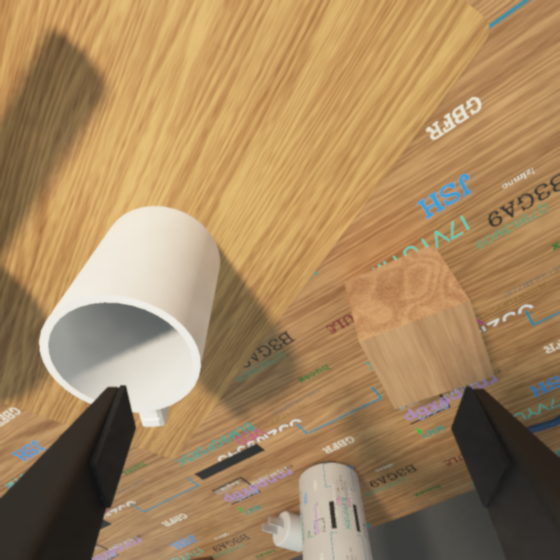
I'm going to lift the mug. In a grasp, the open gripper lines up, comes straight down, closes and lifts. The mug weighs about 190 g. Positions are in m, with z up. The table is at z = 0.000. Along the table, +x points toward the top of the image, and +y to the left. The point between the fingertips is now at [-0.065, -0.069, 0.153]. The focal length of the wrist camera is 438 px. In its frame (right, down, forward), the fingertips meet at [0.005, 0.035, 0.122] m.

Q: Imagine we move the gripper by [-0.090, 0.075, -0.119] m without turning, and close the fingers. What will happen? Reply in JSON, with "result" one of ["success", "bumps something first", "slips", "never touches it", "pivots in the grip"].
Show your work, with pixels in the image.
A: Open fingertips: [87, 355] and [236, 356]
Their height above the table: 0.035 m
Way in: clear.
The fingers overlap it by 0.043 m from their tips.
Width at the pads: 0.011 m
Once gripped, the pads press on it head-on.
Weight: about 190 g
Center of mass: [150, 304], 0.046 m horizontally from the middle of where it's gripped
The pads can hold that.
Answer: {"result": "success"}
